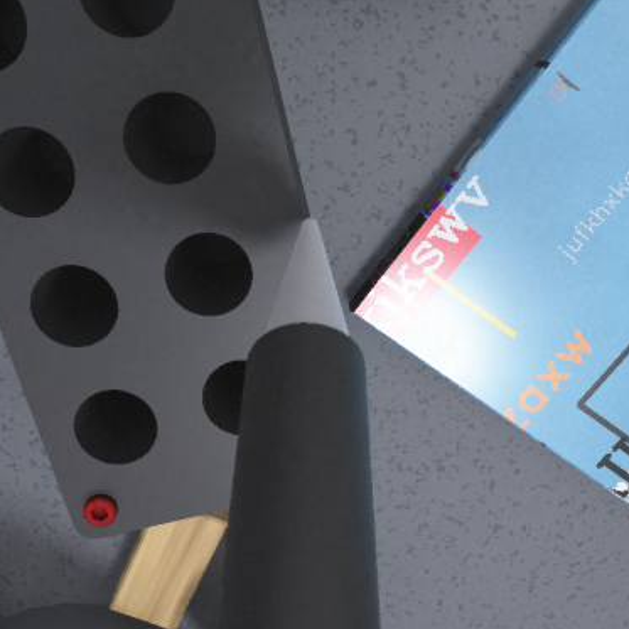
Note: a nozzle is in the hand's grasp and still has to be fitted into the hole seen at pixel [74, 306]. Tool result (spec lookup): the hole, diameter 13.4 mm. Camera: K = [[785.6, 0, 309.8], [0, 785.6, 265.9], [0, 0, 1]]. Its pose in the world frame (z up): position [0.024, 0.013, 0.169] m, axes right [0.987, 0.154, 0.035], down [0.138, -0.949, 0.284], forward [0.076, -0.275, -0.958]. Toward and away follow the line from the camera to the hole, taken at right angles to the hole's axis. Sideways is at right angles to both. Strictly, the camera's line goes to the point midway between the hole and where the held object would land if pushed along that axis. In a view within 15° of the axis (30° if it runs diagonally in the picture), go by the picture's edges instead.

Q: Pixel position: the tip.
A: (310, 224)

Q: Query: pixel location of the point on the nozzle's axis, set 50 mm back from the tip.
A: (301, 516)

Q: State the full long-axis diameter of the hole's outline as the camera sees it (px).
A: 90 px

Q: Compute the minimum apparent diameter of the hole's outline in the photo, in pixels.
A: 81 px

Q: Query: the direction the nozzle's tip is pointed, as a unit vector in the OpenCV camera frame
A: [0.02, -0.60, 0.80]

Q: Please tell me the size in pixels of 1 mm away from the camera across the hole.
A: 6.1

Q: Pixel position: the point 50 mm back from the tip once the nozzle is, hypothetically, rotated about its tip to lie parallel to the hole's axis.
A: (330, 362)

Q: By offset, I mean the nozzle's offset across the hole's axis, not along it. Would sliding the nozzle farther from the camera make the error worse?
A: No

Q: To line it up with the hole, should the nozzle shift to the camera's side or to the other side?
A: the other side

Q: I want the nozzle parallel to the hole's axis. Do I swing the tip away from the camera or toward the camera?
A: away

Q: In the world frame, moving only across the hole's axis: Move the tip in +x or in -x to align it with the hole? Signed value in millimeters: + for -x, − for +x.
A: 33

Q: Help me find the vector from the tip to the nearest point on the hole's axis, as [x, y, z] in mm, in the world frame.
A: [-33.4, -18.6, 0.0]

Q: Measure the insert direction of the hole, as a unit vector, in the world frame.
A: [0.00, 0.00, -1.00]

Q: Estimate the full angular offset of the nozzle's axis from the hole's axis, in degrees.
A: 20°
